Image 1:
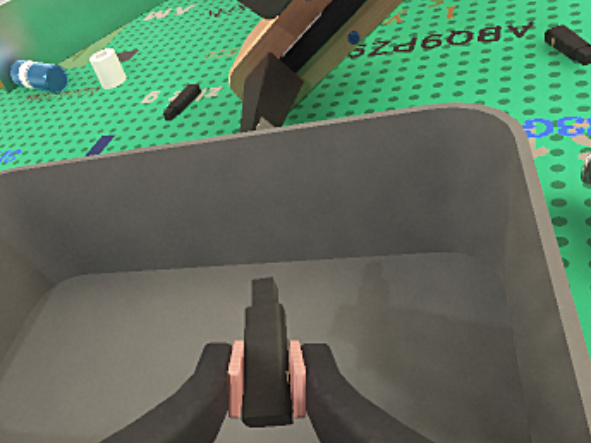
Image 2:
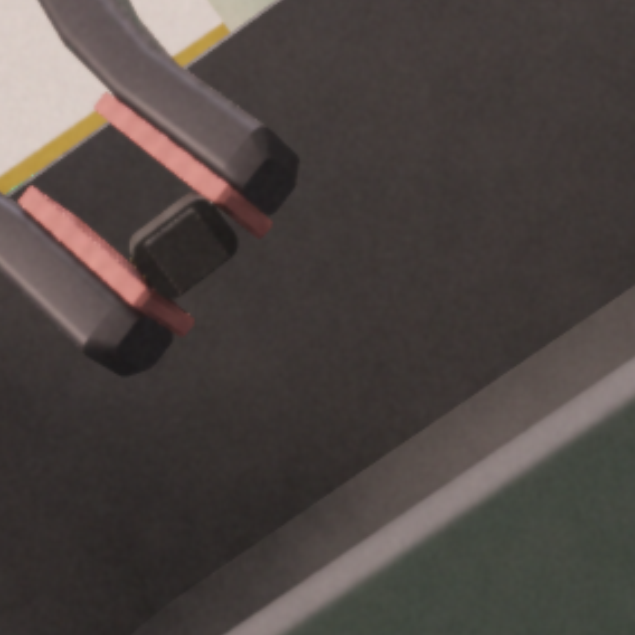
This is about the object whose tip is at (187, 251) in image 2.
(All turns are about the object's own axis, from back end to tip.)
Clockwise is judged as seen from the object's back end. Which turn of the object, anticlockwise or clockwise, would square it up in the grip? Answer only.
Clockwise

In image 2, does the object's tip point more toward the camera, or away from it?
Toward

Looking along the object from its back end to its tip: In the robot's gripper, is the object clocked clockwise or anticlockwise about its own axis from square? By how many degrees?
Anticlockwise, 14°

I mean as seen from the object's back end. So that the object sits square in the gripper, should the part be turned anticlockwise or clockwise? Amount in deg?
Clockwise, 14°

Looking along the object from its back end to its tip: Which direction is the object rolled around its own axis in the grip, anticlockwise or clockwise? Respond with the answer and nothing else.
Anticlockwise
